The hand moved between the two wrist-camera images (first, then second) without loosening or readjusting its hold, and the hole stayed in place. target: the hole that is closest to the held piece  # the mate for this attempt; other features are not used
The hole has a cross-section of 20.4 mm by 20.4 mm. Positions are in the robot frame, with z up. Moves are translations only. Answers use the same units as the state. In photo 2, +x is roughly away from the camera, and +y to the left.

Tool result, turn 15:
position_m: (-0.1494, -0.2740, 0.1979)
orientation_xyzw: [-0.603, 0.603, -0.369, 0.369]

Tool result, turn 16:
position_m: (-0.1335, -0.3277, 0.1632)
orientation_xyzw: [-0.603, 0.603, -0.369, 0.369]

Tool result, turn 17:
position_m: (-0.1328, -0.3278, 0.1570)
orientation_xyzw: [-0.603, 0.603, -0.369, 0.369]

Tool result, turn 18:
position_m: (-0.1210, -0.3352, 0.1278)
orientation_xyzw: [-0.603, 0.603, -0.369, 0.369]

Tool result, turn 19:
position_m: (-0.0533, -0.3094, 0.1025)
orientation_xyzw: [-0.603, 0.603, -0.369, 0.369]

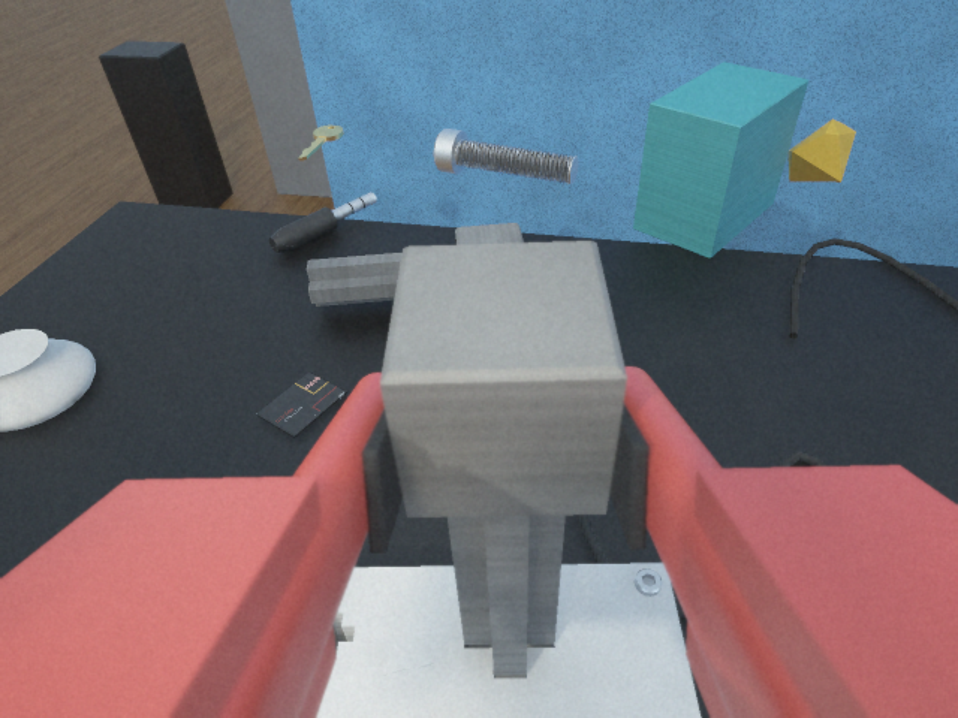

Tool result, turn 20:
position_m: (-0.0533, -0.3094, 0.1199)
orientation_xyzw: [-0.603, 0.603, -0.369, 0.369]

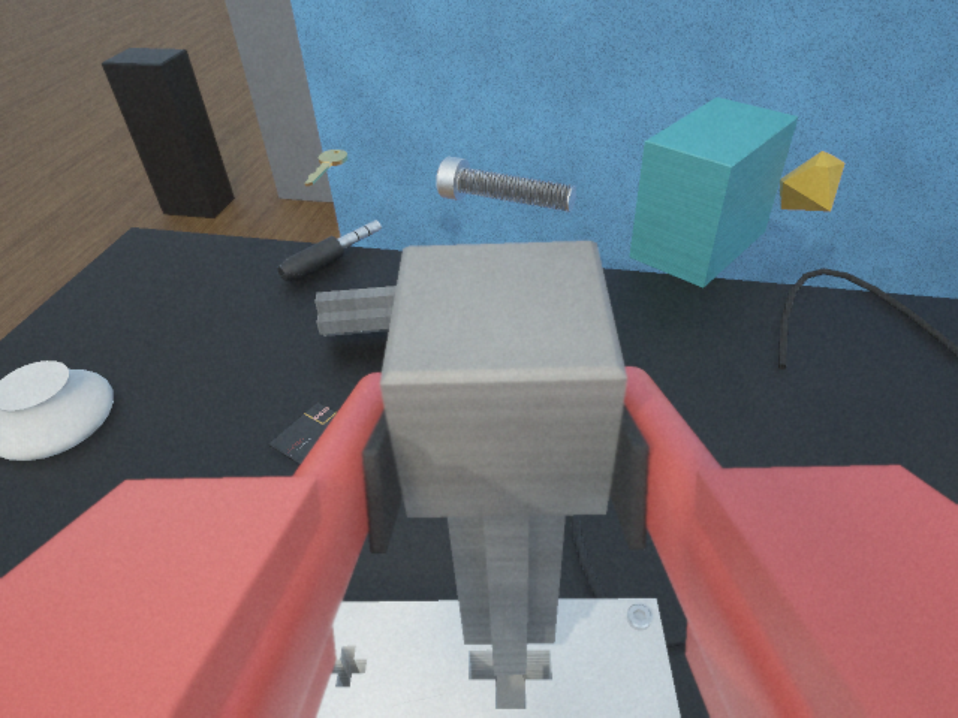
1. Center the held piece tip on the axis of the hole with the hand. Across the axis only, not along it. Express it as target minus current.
(0.0000, 0.0000, 0.0000)
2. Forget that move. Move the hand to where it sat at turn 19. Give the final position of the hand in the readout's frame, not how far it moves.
(-0.0533, -0.3094, 0.1025)
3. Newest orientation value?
[-0.603, 0.603, -0.369, 0.369]
